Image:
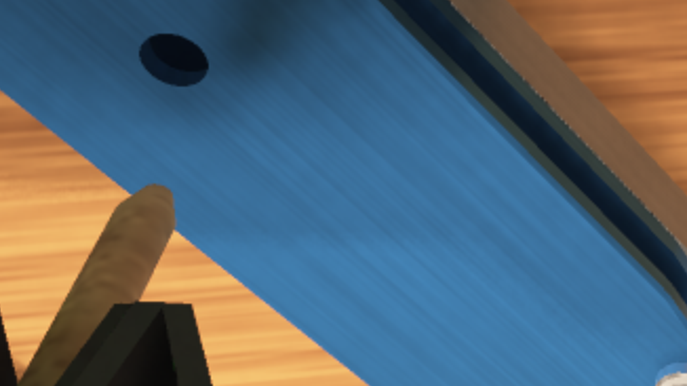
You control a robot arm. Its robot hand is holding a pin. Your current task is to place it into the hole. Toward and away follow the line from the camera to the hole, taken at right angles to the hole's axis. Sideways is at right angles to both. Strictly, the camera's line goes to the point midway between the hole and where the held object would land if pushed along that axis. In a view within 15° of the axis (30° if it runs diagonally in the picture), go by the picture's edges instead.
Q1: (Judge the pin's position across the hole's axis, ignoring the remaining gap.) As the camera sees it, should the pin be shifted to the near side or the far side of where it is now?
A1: the near side
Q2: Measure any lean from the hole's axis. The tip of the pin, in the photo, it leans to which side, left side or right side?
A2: left
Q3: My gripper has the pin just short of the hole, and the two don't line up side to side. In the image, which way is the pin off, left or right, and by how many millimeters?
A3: Right, 4.4 mm
